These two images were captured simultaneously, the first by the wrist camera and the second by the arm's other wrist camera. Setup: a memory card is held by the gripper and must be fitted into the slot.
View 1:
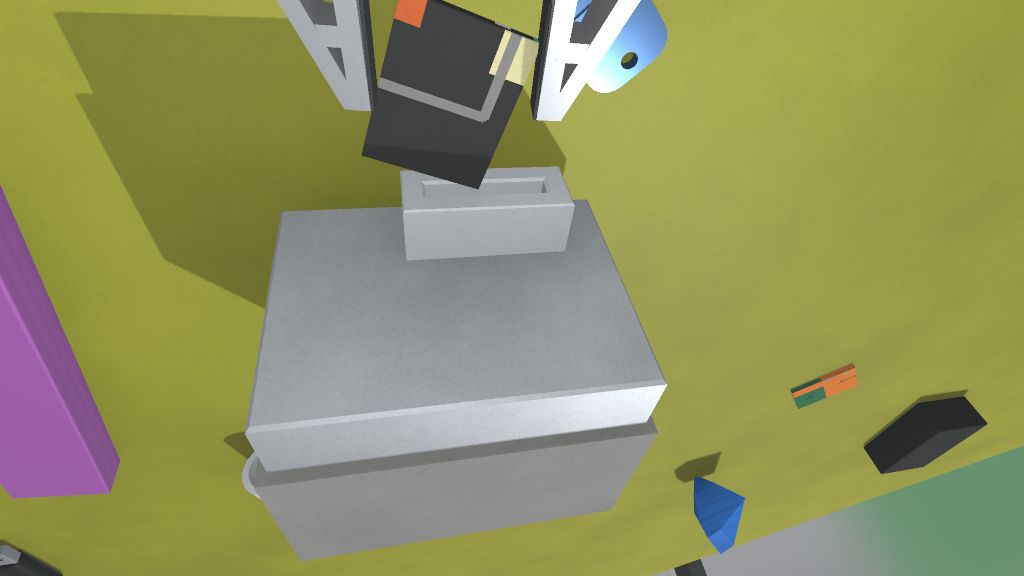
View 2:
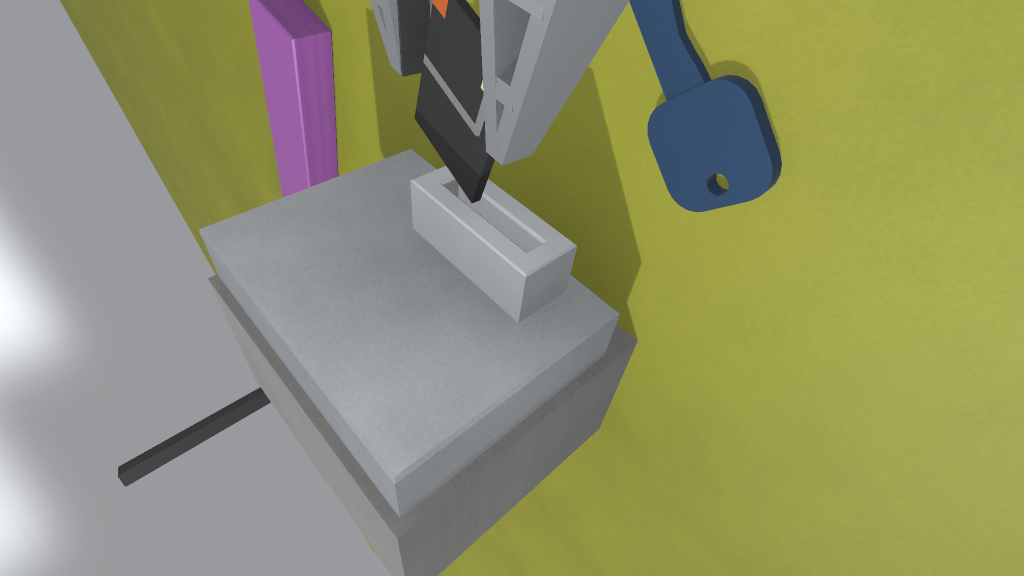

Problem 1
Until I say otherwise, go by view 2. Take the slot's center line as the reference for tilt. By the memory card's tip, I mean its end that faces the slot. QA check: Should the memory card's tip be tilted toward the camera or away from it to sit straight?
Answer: The tip should be tilted 14° toward the camera.
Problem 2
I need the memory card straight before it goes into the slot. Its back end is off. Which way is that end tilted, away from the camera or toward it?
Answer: Toward the camera.
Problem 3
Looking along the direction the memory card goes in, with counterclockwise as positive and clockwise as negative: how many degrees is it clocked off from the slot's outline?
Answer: -7°
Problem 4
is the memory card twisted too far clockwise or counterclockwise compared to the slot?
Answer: clockwise
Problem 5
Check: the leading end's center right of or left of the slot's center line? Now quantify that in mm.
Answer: 9.5 mm left
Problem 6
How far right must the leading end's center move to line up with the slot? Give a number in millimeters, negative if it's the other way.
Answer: 9.5
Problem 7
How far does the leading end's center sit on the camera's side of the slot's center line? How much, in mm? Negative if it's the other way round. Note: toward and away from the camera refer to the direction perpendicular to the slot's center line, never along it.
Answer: -9.8
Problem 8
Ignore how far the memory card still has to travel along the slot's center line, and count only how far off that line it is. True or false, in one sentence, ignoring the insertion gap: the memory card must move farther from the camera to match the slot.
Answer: False, it must not move farther from the camera.
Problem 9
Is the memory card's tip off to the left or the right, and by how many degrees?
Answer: The left, 10°
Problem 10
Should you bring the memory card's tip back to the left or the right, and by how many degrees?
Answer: The right, 10°
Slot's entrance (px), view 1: (486, 186)
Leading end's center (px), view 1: (422, 170)
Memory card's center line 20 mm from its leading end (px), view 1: (452, 81)
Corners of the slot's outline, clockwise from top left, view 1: (424, 182), (543, 178), (547, 190), (425, 195)
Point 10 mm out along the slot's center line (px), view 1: (489, 146)
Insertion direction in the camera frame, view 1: [-0.10, 0.68, 0.73]
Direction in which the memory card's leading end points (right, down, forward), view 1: [-0.39, 0.65, 0.65]
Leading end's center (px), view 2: (446, 159)
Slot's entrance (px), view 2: (490, 210)
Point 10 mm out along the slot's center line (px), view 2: (493, 169)
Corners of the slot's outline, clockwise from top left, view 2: (442, 182), (458, 175), (542, 241), (526, 250)
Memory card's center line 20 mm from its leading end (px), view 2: (464, 83)
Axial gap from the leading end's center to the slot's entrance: 5.2 mm
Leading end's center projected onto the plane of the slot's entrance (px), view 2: (446, 179)
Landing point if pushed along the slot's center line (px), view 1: (422, 191)
